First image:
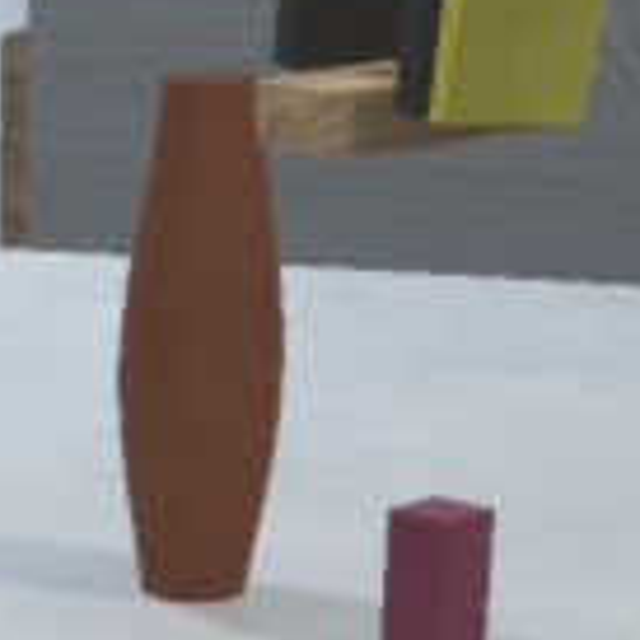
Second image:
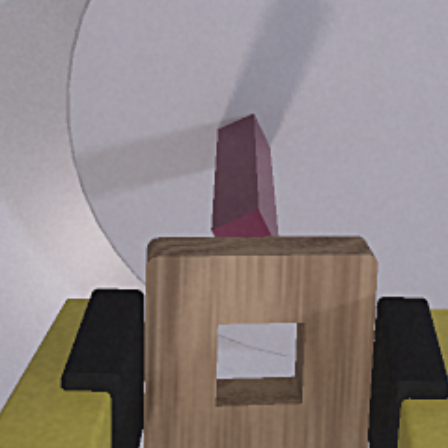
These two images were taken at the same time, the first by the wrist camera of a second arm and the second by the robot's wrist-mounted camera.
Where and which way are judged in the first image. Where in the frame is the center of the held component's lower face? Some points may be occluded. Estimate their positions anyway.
[414, 134]
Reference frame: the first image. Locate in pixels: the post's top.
[441, 508]
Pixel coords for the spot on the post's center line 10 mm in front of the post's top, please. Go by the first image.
[447, 412]
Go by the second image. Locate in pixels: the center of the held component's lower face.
[255, 339]
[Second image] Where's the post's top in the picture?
[246, 242]
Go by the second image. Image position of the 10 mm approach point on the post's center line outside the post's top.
[246, 271]
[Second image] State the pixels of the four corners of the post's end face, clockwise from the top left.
[211, 230], [259, 209], [280, 253], [233, 274]
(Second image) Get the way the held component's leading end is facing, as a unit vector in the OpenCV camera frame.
[-0.16, -0.18, 0.97]
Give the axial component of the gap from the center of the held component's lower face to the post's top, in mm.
37.9 mm
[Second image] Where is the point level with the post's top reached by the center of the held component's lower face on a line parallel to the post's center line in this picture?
[251, 209]
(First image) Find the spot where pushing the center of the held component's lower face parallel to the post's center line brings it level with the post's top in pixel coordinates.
[392, 511]
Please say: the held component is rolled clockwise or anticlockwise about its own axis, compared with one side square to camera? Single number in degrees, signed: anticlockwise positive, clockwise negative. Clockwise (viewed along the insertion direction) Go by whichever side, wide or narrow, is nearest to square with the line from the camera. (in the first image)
25
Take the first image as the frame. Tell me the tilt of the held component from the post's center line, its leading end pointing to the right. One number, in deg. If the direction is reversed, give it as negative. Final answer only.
6
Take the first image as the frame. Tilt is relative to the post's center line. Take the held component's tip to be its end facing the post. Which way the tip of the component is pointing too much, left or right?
It points too much to the right.
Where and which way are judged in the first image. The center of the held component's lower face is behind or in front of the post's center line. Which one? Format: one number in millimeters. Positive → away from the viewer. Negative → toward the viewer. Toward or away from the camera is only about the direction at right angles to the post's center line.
-1.7
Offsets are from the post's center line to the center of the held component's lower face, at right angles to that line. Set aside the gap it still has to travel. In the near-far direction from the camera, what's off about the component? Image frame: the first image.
It's too near the camera.
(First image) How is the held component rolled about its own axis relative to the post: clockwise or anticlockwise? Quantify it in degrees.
clockwise, 26°
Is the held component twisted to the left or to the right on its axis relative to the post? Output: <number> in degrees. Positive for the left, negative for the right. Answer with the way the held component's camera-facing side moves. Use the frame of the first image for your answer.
26
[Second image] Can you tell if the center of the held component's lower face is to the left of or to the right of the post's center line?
right
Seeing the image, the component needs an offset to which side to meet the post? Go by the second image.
The left
